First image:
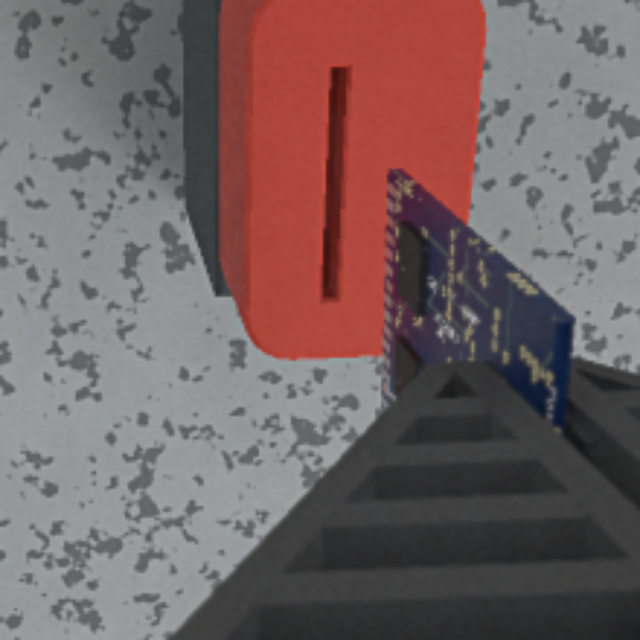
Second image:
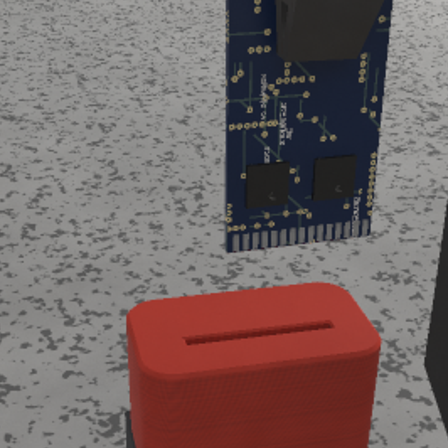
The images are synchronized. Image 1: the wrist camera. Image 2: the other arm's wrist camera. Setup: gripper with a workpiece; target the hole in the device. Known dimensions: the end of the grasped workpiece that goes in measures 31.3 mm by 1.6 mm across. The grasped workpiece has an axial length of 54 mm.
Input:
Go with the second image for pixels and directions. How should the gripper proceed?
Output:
Shift the workpiece 7 mm to the left and 6 mm nearer to the camera. Then guide it straight in.

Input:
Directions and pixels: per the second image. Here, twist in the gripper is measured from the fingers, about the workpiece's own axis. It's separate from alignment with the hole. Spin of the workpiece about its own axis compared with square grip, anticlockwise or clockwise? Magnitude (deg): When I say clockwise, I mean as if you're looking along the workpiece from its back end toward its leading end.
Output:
Anticlockwise, 1.9°
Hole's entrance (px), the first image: (334, 188)
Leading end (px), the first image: (390, 291)
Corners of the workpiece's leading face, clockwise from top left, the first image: (387, 168), (400, 167), (392, 404), (380, 405)
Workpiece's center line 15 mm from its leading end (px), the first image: (423, 333)
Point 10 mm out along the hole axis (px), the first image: (349, 207)
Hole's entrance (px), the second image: (259, 332)
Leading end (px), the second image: (298, 243)
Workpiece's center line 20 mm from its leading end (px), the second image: (303, 151)
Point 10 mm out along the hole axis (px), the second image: (261, 291)
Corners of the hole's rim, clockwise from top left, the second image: (184, 338), (328, 321), (332, 326), (186, 344)
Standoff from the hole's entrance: 18 mm
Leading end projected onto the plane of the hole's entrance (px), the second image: (293, 318)
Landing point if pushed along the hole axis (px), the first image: (358, 249)
